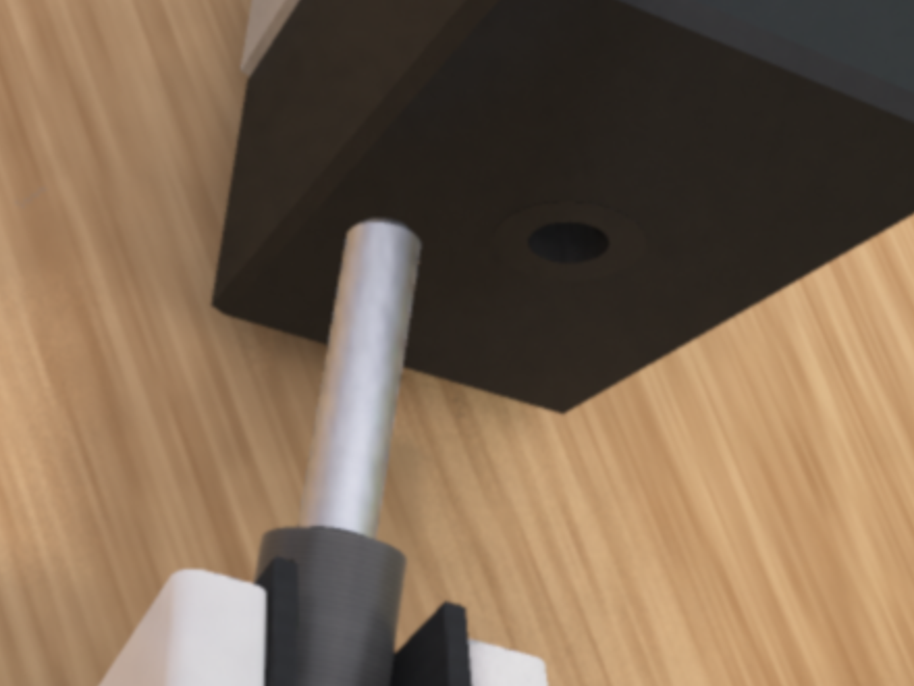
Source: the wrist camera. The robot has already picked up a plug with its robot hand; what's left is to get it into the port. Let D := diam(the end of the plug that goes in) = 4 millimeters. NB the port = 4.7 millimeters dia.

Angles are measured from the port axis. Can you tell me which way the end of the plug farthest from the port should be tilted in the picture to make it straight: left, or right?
Right

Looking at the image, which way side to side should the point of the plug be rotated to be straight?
Left

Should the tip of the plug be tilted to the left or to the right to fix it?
The tip should be tilted to the left.

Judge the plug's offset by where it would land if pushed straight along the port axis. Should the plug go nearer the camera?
No

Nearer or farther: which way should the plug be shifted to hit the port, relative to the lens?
Farther

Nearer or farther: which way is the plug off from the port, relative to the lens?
Nearer

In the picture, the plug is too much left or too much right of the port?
Too much left

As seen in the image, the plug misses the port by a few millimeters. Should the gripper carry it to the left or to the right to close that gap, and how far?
To the right, 10.3 mm

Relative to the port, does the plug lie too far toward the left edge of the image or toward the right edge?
It lies too far toward the left edge.
